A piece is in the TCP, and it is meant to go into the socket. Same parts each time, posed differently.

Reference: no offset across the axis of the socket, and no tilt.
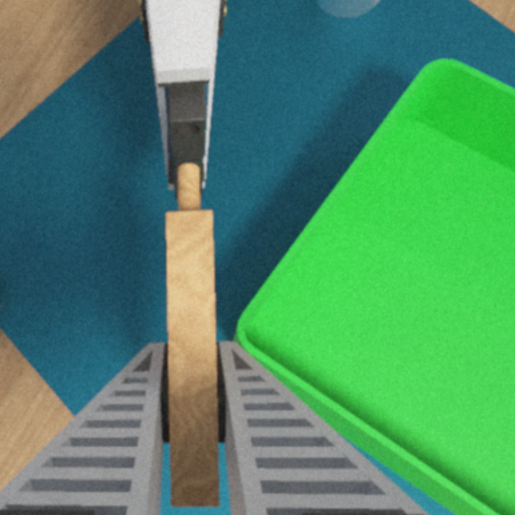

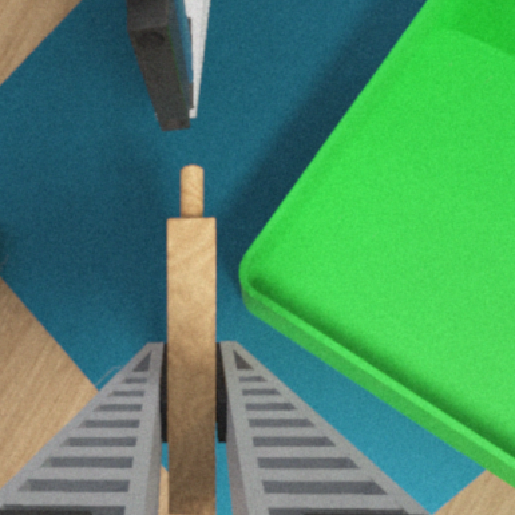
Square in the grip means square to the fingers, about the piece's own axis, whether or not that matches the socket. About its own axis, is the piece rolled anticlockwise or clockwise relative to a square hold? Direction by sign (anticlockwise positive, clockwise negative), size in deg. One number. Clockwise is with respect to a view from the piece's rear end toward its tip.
1
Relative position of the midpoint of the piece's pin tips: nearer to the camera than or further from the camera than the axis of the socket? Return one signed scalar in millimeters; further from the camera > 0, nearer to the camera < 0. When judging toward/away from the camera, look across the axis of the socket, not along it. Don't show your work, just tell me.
10.5
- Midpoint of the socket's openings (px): (164,88)
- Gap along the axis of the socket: 25.7 mm

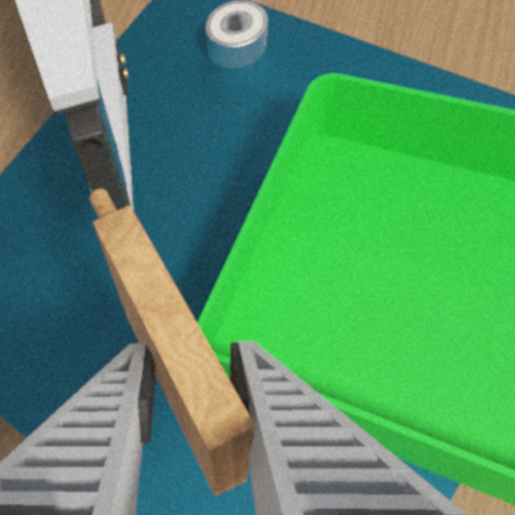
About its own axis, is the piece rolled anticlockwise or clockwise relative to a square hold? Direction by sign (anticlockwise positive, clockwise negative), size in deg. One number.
4
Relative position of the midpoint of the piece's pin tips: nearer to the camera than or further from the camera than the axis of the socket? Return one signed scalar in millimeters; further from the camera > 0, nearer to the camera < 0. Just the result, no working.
5.8
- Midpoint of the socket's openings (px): (105,186)
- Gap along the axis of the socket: 15.6 mm

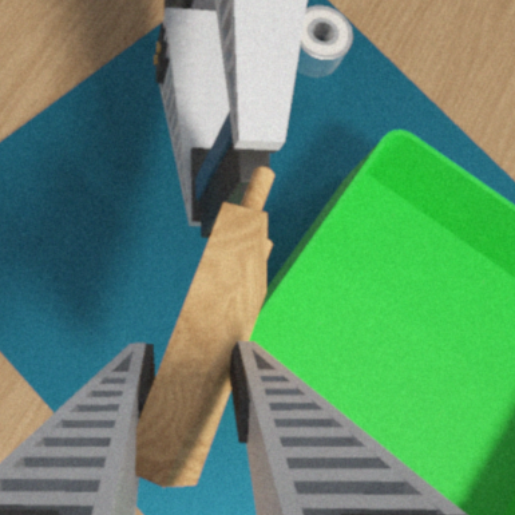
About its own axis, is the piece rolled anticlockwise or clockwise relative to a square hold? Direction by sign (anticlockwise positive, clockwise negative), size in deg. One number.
8
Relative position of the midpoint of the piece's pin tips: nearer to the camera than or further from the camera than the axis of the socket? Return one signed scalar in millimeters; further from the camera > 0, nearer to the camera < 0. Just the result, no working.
-17.5
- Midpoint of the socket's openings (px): (230,214)
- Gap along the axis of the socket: 6.4 mm

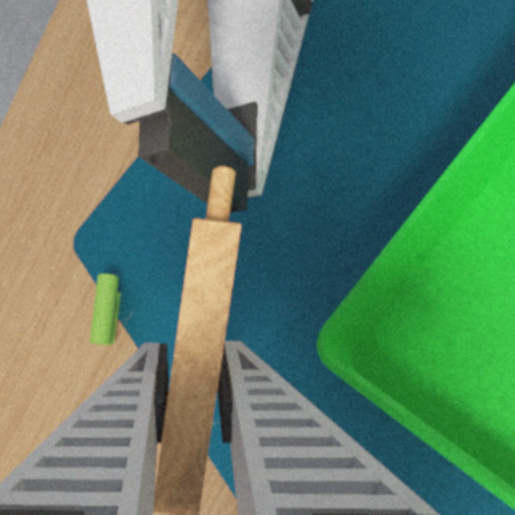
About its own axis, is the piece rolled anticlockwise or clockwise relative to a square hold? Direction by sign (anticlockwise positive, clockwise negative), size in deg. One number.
1
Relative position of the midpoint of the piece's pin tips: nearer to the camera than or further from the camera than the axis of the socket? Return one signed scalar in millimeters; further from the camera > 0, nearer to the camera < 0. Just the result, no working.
-3.0
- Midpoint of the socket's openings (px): (199,186)
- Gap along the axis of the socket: 3.6 mm

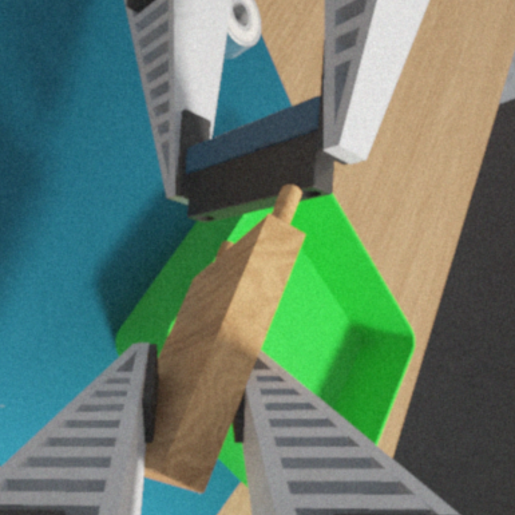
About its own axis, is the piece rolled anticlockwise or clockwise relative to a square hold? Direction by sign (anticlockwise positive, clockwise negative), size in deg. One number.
-22
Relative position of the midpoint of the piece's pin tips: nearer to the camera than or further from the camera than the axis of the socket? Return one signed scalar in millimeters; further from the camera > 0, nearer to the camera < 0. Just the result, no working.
-1.6
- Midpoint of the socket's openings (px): (251,207)
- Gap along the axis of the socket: 4.5 mm

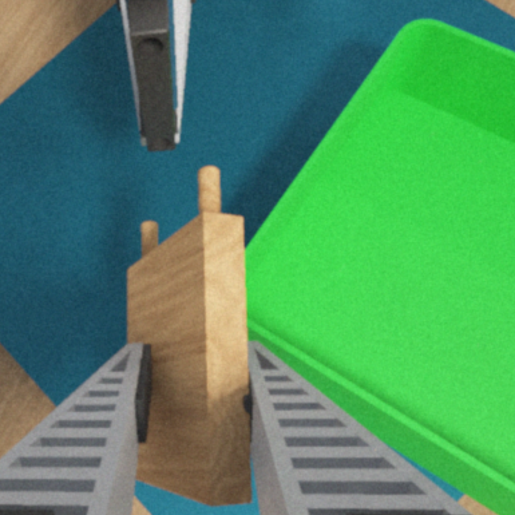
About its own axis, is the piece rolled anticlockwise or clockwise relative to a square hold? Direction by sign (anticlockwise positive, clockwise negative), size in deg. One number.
-27
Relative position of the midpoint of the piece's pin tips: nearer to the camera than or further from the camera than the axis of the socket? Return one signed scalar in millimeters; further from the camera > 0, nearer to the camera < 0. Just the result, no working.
12.9
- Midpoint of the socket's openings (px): (156,102)
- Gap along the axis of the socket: 23.0 mm

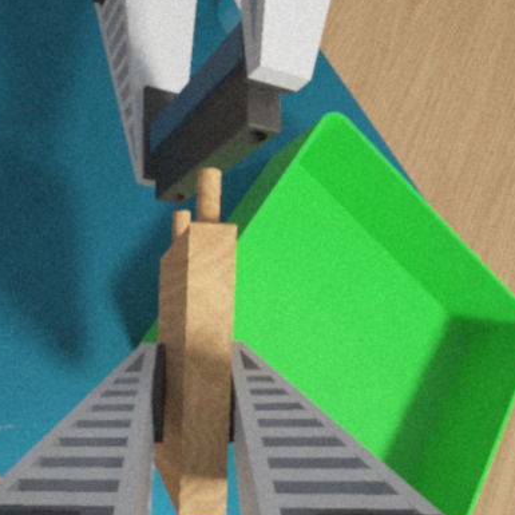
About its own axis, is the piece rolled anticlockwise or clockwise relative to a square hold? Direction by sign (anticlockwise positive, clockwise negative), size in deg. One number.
-10
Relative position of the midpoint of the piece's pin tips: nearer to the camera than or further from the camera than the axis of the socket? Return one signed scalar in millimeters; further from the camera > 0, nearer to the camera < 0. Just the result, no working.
7.1
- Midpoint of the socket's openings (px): (208,171)
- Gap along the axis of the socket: 3.1 mm
